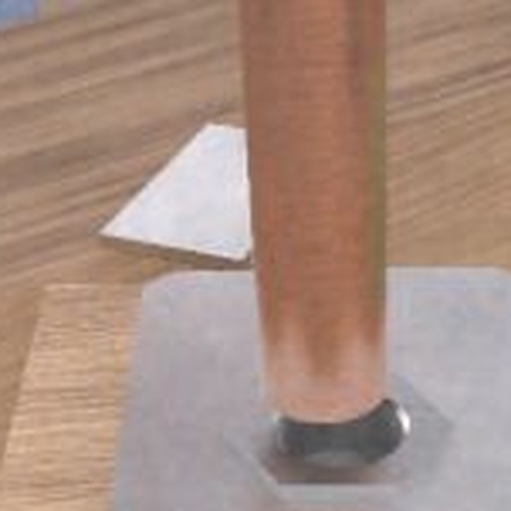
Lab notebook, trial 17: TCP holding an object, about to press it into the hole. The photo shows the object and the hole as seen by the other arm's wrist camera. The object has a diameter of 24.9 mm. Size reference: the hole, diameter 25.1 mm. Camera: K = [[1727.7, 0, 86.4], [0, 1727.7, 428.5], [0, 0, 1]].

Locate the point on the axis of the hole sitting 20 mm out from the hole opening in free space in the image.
(339, 339)

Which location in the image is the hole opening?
(339, 425)

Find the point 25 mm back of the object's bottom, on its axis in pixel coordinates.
(320, 276)

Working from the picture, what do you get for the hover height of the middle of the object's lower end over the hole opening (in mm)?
8.0

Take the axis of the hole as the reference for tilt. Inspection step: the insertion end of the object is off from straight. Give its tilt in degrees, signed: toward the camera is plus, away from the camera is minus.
-2.4°

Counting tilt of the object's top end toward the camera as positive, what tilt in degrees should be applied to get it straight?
-2.4°

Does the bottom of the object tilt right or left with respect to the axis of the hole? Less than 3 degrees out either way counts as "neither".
neither

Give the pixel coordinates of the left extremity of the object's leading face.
(260, 385)

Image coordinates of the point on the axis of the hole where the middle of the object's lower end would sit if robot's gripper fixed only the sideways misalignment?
(339, 391)

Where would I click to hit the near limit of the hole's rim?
(339, 463)

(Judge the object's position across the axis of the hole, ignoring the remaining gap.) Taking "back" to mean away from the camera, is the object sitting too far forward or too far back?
too far back

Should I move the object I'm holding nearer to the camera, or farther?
I should move it nearer.

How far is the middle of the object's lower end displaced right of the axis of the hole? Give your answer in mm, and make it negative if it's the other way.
-3.0

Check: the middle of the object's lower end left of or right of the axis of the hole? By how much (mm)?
3.0 mm left

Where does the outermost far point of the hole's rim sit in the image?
(339, 389)

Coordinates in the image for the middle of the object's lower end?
(324, 384)

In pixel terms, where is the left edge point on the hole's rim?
(275, 425)

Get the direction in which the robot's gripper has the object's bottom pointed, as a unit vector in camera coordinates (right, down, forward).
[0.11, 0.79, 0.61]
